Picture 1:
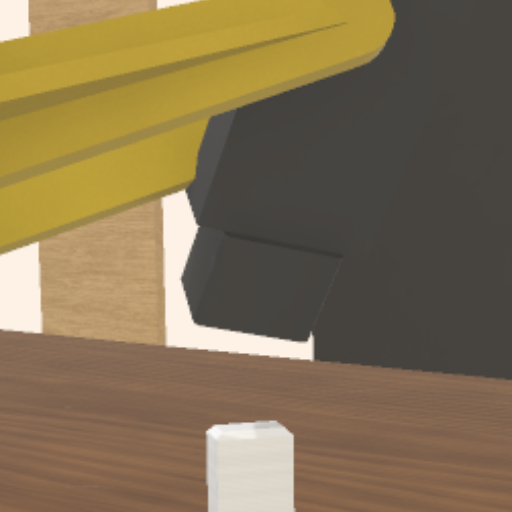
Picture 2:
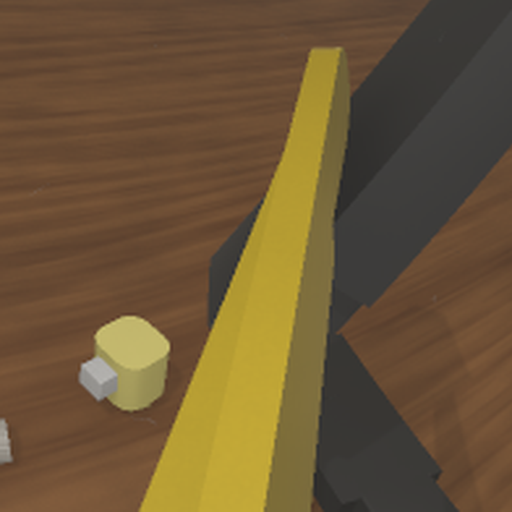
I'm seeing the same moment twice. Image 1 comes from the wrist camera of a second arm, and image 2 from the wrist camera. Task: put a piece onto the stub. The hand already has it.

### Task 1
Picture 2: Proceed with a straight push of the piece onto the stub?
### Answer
No. Tilt the piece's tail end 25 deg to the left and 17 deg nearer to the camera, pivoting on its lower end. Move the piece 0.7 mm to the right and 0.8 mm further from the camera. Then guide it straight on.

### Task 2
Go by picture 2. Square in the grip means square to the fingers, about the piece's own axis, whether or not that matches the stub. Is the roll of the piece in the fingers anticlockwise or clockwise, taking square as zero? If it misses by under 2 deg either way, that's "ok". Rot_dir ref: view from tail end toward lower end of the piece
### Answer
anticlockwise
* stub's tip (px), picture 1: [249, 426]
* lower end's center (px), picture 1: [243, 310]
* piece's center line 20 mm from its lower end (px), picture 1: [276, 224]
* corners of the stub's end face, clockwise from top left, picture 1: [215, 425], [275, 420], [284, 427], [222, 431]
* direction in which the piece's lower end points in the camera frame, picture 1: [-0.32, 0.81, 0.50]
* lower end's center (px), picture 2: [249, 315]
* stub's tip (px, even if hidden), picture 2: [234, 393]
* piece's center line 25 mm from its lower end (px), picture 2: [339, 214]
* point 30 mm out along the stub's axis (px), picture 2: [260, 287]
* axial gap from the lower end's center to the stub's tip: 23.5 mm
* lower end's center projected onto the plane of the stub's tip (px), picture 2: [230, 395]
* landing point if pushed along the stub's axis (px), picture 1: [245, 425]

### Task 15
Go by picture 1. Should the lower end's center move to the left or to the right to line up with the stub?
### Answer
right

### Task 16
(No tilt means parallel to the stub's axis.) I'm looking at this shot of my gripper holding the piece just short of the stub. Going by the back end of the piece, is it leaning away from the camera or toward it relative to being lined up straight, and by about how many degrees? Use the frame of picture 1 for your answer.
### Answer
Toward the camera, 23°

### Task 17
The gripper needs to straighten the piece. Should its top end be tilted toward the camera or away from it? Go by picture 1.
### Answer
away
